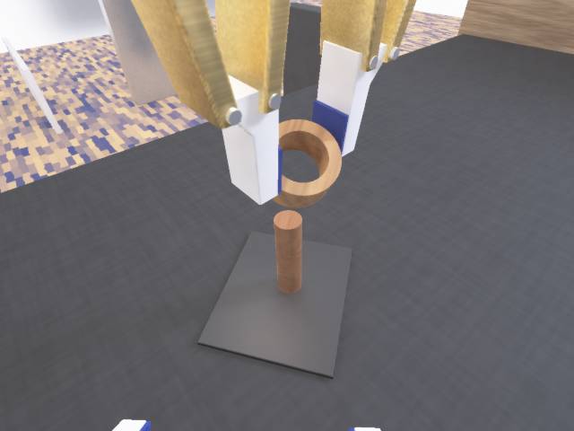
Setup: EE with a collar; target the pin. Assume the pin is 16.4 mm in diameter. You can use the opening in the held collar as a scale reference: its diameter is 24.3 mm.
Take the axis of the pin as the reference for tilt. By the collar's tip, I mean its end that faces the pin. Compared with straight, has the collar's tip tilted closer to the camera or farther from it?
Farther from the camera.
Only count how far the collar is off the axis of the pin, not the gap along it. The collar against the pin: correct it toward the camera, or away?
away
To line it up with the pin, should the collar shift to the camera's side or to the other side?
the other side
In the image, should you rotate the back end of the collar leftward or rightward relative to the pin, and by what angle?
Leftward, 9°
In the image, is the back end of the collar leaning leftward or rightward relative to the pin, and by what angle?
Rightward, 9°
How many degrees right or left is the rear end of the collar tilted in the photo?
9° right.
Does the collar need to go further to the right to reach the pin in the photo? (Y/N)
N
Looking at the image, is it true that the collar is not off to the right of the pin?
No
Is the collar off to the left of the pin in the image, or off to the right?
It's off to the right.
